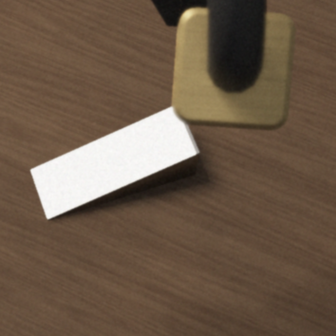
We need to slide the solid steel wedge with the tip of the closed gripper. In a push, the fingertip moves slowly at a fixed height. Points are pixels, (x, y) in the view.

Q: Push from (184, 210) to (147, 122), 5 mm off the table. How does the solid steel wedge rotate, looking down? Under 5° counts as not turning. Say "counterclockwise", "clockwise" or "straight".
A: counterclockwise
